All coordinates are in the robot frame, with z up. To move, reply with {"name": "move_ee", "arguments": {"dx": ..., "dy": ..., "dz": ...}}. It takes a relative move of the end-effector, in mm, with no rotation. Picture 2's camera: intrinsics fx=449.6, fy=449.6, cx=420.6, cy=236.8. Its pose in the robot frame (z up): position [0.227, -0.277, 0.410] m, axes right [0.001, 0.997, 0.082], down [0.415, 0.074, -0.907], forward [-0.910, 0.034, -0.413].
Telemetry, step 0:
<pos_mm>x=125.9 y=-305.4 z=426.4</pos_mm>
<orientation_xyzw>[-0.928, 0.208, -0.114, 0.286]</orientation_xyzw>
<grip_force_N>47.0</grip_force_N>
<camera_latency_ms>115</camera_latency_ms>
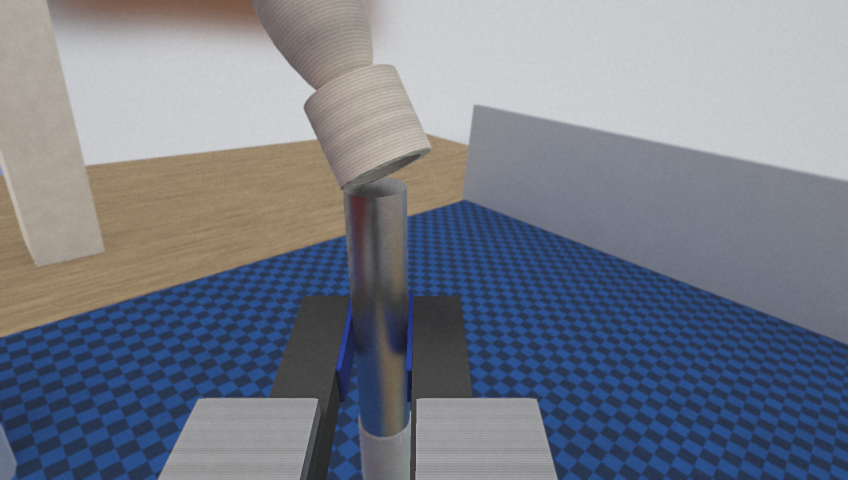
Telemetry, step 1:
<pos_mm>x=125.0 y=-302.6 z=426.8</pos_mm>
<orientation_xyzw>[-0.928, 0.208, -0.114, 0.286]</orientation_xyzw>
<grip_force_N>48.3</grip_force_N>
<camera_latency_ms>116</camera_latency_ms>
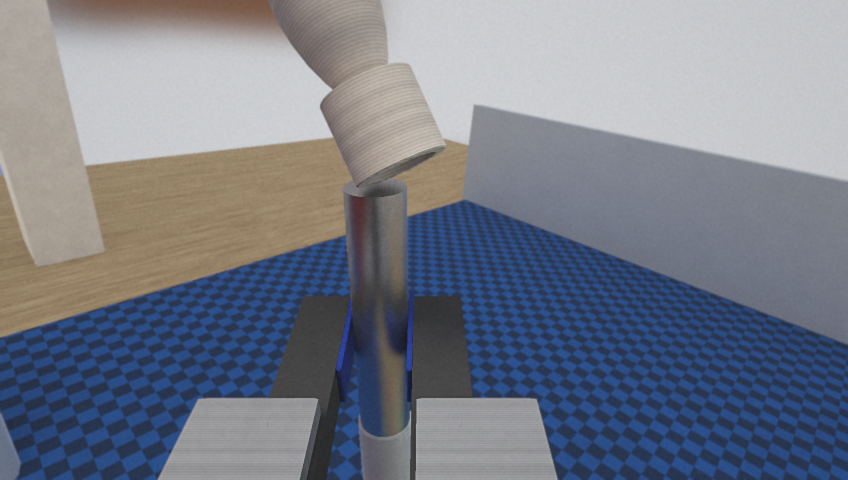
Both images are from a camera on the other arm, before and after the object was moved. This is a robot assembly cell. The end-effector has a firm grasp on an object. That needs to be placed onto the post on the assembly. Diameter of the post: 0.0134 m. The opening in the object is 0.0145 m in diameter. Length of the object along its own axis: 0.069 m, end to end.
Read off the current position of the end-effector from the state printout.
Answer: x=125.0 y=-302.6 z=426.8
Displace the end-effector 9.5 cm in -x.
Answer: {"name": "move_ee", "arguments": {"dx": -95.0, "dy": 0.0, "dz": 0.0}}
